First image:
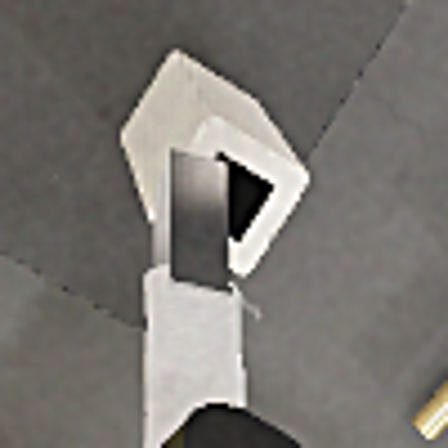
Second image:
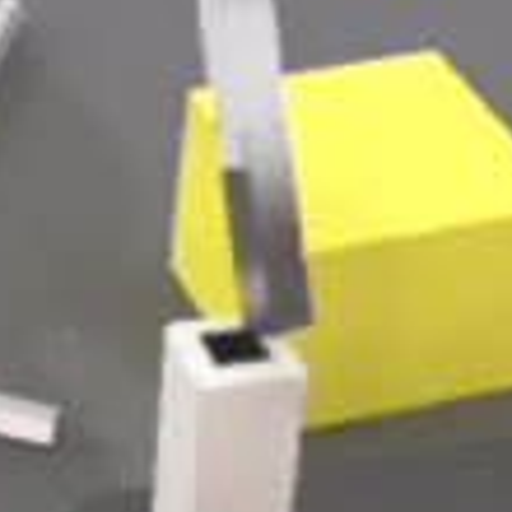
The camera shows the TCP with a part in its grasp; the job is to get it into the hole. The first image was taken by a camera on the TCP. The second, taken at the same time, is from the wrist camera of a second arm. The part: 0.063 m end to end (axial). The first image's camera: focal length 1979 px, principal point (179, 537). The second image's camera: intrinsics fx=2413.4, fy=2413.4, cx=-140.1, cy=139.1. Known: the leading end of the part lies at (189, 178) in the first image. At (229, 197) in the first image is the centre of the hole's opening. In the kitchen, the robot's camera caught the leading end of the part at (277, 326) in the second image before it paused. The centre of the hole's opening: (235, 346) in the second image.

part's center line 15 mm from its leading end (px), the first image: (191, 285)
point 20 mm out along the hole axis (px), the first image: (263, 263)
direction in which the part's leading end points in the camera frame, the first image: [-0.01, -0.66, 0.75]
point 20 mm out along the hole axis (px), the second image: (251, 149)
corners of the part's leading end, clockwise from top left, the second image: (241, 328), (282, 314), (314, 324), (272, 338)
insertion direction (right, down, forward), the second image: [0.01, 0.87, 0.50]
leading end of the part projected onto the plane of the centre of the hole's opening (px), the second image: (276, 340)
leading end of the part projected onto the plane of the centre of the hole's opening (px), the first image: (187, 174)

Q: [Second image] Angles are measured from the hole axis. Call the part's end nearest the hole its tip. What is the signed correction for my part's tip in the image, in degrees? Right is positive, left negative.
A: -12°

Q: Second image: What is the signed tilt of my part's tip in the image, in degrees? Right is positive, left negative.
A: 12°

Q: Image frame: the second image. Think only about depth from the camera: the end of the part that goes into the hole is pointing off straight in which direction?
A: Toward the camera

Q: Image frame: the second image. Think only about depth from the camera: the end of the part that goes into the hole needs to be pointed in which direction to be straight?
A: Away from the camera

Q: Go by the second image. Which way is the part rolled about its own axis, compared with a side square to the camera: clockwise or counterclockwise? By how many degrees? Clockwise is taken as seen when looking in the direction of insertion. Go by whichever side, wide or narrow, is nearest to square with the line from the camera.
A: Hard to tell from this view: somewhere between 6 degrees counterclockwise and 43 degrees counterclockwise. A closer look or another angle would help.

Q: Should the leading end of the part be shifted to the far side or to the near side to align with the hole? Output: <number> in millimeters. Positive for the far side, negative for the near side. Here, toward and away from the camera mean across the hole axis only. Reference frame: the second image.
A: -1.6

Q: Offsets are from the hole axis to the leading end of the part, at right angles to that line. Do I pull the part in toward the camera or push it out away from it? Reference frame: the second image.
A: Pull it in toward the camera, 1.6 mm.

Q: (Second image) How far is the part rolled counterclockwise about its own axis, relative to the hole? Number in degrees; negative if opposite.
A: 17

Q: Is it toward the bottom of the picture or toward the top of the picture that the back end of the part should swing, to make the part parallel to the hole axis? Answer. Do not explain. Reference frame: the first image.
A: up

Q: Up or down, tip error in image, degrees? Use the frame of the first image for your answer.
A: Up 18°

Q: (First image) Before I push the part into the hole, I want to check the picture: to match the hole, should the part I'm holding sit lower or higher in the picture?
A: lower

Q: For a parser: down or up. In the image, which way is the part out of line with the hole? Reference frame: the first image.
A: up
